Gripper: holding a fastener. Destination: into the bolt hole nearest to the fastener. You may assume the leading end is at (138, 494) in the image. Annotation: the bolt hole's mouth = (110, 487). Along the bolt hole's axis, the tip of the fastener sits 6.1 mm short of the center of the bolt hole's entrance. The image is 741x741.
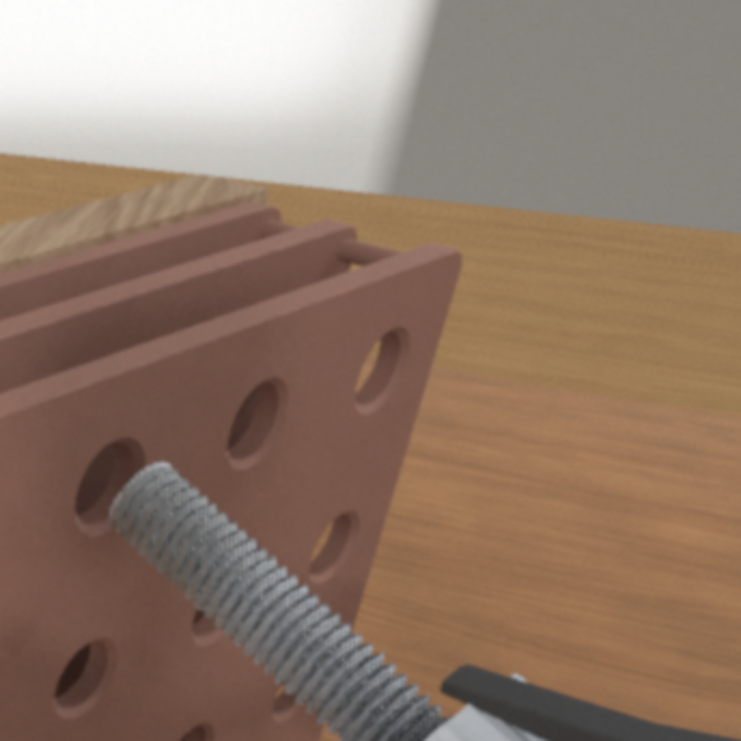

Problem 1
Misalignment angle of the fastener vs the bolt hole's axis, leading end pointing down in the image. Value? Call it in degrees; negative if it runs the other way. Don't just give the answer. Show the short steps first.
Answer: Leading end at (138, 494)
50 mm back along its center line: (330, 670)
If it were straight, that would be at (368, 599)
The difference has a component of 82.7 px down in the image
At about 6.12 px/mm, that's 82.7 / 6.12 = 13.5 mm
Its rear end leans asin(13.5 / 50) = 16° that way, so its leading end points up in the image
Answer: -16

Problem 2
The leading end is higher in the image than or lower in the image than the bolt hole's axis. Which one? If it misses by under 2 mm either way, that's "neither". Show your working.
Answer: Leading end at (138, 494), bolt hole at (110, 487)
Gap along the axis ≈ 6.1 mm
Pushed straight in, it lands at (114, 483)
Its miss has a component of 5.1 px up in the image
Scale that way ≈ 5.36 px/mm
Offset = 5.1 / 5.36 = 1.0 mm
Answer: neither

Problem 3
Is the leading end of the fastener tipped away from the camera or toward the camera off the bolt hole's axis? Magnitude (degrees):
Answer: 9 deg toward
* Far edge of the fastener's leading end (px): (153, 499)
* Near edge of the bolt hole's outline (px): (87, 477)
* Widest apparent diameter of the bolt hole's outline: 91 px
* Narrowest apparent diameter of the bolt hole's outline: 50 px
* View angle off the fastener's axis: 67 deg
